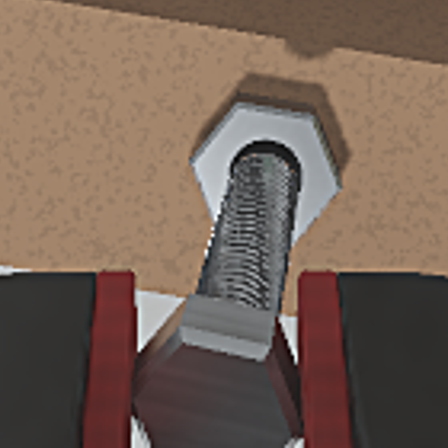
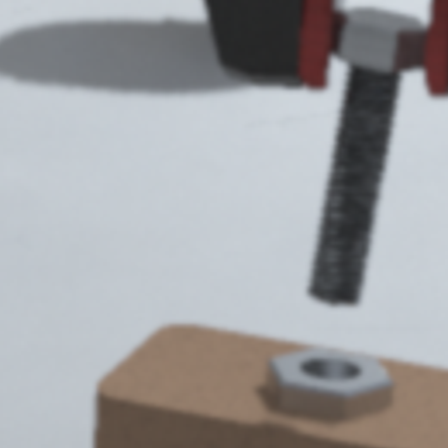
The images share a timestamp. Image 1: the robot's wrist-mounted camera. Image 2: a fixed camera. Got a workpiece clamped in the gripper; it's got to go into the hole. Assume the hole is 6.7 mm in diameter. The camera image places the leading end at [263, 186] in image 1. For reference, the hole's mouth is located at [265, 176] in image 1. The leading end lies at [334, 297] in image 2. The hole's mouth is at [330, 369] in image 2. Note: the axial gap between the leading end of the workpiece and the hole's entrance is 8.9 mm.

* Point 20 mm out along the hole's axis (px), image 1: [263, 292]
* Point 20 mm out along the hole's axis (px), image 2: [345, 187]
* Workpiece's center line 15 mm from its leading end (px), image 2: [358, 159]
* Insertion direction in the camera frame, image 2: [-0.06, 0.95, 0.31]
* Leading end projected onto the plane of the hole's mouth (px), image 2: [327, 378]
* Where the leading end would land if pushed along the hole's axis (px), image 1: [264, 143]
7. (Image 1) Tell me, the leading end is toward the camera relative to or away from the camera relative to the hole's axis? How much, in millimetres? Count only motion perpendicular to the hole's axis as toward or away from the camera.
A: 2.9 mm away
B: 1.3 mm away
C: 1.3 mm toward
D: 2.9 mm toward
D
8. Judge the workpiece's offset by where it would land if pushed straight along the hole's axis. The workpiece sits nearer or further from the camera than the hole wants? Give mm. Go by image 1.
Nearer, 2.9 mm.
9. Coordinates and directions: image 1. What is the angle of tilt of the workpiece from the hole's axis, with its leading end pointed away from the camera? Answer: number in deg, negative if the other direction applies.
-1
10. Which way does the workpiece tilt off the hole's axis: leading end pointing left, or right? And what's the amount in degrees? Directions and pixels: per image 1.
5° right
